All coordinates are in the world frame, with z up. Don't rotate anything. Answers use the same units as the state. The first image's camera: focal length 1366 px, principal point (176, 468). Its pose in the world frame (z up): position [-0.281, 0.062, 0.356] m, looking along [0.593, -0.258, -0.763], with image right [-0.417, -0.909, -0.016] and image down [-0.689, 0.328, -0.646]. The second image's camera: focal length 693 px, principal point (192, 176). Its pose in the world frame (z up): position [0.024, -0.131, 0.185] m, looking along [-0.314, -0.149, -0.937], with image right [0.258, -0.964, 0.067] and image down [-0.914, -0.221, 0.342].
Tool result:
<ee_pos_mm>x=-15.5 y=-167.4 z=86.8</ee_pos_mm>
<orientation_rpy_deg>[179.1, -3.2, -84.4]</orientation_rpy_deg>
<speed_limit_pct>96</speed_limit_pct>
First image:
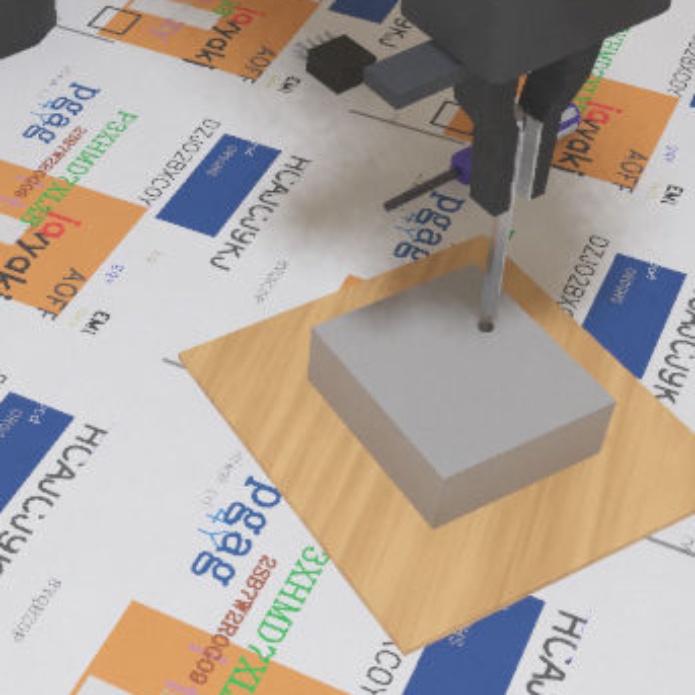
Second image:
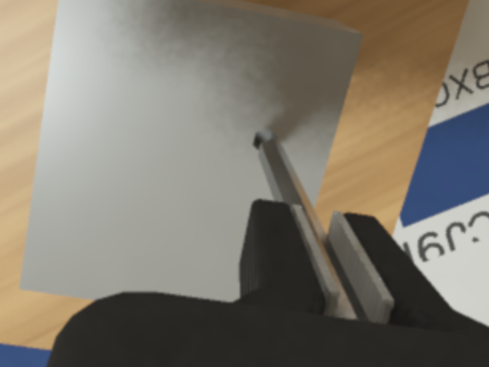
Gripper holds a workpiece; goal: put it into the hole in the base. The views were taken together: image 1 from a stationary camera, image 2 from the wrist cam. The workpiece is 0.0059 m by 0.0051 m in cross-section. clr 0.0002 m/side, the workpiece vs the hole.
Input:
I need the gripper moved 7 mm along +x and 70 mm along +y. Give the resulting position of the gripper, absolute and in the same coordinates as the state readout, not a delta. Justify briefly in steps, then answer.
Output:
Now at x=-15.5 y=-167.4 z=86.8
Move by x=7.0 y=70.0 z=0.0
x: -15.5 + 7.0 = -8.5
y: -167.4 + 70.0 = -97.4
z: 86.8 + 0.0 = 86.8
Final answer: x=-8.5 y=-97.4 z=86.8

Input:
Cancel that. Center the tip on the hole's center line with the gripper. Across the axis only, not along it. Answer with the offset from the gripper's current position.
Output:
x=0.0 y=-0.1 z=0.0
